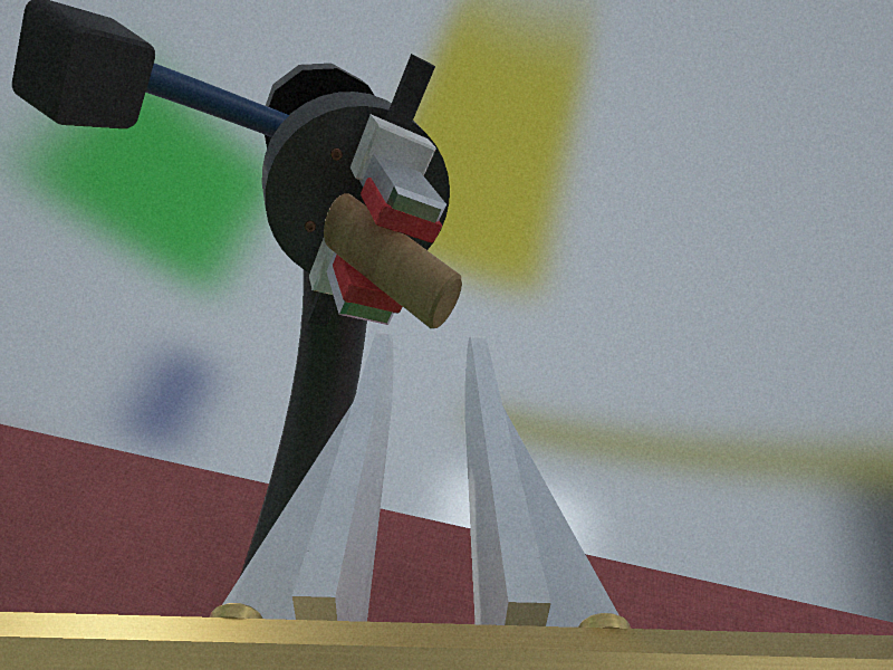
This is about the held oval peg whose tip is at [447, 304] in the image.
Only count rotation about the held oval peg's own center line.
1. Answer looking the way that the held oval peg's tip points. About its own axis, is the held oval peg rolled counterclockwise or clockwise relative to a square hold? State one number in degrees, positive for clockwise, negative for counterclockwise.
+16
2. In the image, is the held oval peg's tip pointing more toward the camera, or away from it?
toward
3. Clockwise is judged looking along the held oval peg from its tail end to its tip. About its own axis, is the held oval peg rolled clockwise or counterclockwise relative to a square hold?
clockwise
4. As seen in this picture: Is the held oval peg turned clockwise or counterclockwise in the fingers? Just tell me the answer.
counterclockwise
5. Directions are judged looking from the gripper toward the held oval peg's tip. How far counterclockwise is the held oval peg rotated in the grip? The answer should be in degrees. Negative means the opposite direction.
-16
